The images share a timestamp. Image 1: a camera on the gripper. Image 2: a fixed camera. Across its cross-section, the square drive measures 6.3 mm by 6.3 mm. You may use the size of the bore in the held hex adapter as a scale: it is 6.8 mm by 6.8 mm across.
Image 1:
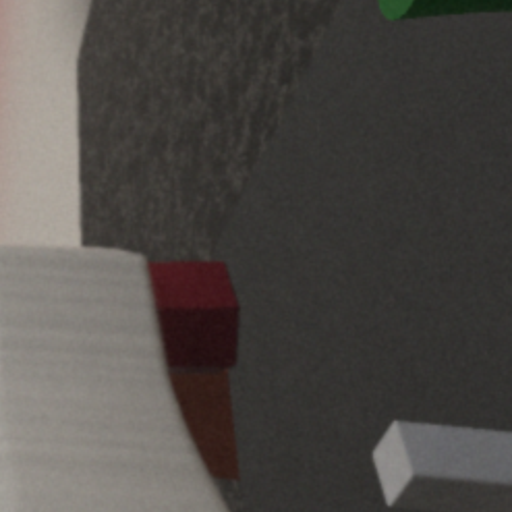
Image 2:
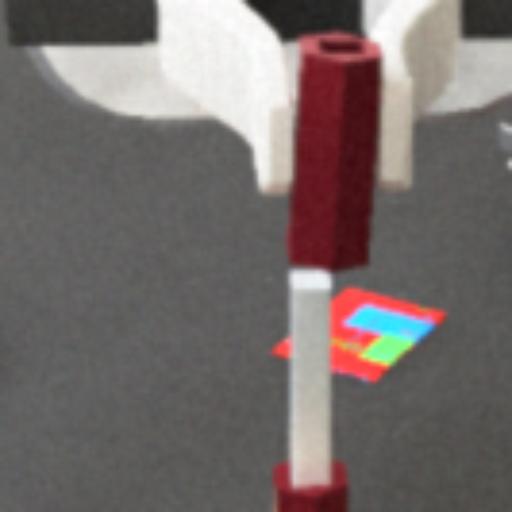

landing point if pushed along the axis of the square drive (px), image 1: [343, 329]
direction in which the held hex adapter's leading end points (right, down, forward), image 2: [-0.11, 0.92, 0.37]
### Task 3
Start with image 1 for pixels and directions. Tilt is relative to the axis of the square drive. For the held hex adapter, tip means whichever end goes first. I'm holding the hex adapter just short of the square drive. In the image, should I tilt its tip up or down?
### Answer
Down
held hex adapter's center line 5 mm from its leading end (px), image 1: [178, 318]
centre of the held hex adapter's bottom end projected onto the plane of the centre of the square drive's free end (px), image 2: [327, 334]
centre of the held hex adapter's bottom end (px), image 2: [327, 257]
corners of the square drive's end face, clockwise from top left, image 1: [395, 419], [413, 474], [388, 508], [372, 453]
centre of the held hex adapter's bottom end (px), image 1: [222, 318]
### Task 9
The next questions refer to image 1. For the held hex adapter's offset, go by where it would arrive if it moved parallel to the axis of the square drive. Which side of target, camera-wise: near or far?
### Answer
Far.
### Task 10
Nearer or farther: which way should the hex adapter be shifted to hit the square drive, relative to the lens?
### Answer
Nearer
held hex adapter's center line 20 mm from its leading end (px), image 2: [335, 134]
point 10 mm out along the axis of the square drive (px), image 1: [290, 453]
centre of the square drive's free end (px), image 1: [392, 463]
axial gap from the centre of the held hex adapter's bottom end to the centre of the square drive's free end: 13.6 mm
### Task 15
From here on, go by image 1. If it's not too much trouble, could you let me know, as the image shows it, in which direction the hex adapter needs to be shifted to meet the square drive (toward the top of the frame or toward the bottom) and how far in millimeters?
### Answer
Toward the bottom of the frame, 13.8 mm
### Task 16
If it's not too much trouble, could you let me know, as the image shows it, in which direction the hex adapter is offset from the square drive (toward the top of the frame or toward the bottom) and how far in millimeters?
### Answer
Toward the top of the frame, 13.8 mm
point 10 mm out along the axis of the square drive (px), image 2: [310, 224]
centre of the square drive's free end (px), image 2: [310, 279]
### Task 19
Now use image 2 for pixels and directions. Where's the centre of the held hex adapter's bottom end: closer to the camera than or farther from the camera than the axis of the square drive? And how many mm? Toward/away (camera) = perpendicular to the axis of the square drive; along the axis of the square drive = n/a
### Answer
18.5 mm closer
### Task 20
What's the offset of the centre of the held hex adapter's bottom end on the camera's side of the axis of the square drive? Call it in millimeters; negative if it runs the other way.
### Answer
18.5
